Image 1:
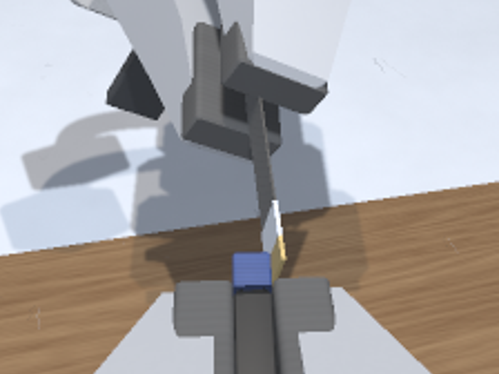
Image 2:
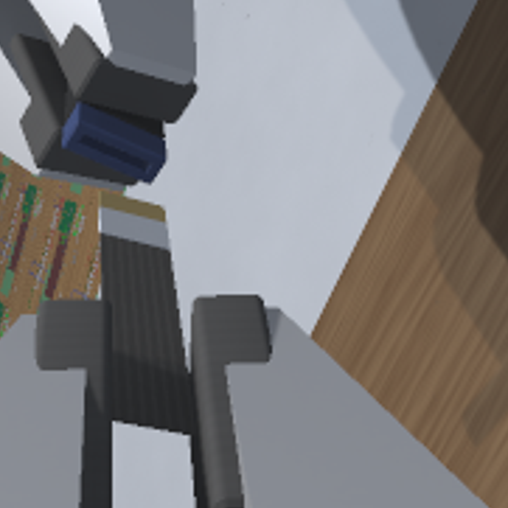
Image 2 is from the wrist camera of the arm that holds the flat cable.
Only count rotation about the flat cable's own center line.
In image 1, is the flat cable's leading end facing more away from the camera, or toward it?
Toward
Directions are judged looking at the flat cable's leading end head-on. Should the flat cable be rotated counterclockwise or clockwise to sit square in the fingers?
Clockwise
